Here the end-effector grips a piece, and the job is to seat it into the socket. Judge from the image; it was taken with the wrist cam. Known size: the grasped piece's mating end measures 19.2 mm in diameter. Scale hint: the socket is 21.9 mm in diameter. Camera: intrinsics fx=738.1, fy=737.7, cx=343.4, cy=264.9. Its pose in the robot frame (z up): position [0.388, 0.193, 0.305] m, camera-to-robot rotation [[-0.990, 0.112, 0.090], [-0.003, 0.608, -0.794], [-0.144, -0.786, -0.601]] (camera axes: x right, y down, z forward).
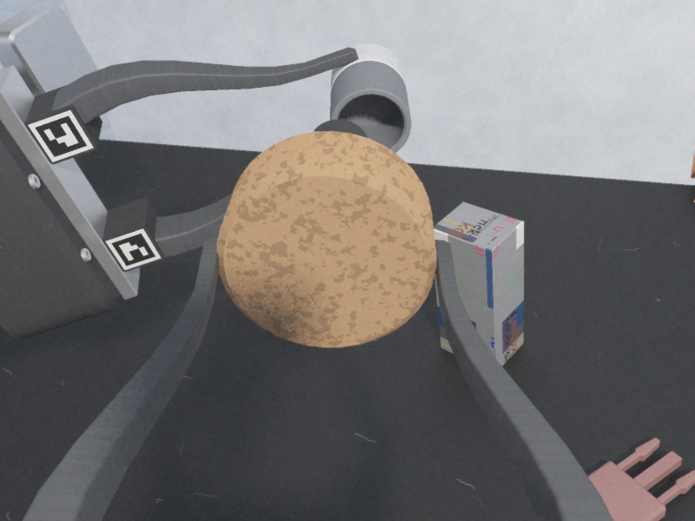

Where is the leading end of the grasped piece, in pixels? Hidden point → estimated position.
(339, 147)
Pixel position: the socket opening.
(370, 126)
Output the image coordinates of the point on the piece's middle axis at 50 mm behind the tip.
(329, 230)
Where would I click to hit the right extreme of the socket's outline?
(404, 125)
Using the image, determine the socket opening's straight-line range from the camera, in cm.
24.5 cm
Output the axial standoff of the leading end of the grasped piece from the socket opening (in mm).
16.9 mm
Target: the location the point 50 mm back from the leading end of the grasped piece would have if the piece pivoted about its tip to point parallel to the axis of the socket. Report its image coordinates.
(338, 247)
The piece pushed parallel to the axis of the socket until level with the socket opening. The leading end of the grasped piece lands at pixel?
(339, 120)
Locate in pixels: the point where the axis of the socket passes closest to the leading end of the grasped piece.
(372, 153)
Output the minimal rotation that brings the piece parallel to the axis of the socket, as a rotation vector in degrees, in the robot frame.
[-6, 0, 2]
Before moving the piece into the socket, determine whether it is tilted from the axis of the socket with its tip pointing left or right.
Right
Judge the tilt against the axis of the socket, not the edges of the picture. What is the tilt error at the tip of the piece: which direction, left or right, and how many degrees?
Right, 2°
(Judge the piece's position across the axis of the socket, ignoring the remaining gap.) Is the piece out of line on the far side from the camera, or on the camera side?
On the camera side, 2.5 mm.
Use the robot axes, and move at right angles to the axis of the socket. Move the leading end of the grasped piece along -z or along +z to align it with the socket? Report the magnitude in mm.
-z, 3.6 mm
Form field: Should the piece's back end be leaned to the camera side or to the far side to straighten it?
The back end should be leaned 6° to the far side.
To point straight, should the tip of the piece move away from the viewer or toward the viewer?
toward
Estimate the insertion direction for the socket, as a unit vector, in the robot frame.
[0.00, -1.00, 0.03]
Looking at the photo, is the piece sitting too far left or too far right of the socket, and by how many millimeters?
Too far left, 10.1 mm
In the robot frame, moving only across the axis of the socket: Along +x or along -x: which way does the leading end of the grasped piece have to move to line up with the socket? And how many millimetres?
-x, 9.8 mm
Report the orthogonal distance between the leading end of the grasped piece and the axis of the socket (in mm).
10.4 mm
